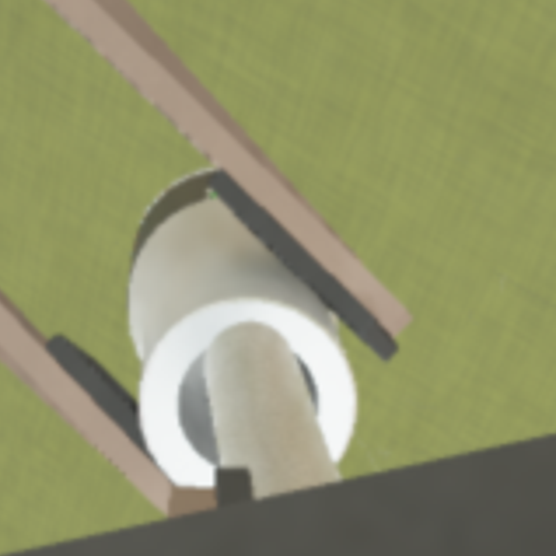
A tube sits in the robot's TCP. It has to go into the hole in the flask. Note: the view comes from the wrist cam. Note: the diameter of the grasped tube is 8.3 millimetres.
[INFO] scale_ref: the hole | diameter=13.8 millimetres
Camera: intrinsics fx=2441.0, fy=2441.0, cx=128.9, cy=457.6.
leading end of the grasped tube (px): [249, 365]
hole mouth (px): [248, 405]
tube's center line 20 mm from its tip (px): [262, 413]
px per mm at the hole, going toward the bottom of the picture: 10.3
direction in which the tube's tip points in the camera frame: [-0.01, -0.23, 0.97]
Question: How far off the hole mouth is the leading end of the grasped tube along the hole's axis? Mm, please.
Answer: Can't tell exactly from nearly end-on: about 0 to 20 mm. A side view would settle it.
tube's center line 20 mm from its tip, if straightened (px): [257, 413]
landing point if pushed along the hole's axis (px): [246, 345]
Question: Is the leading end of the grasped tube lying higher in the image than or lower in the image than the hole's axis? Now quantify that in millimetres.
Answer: 6 mm higher
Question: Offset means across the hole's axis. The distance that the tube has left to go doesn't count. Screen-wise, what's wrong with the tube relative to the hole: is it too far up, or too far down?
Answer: It's too far up on the screen.
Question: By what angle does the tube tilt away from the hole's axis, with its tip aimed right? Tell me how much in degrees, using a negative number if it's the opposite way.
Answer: -1
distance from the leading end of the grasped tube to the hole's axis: 6 mm
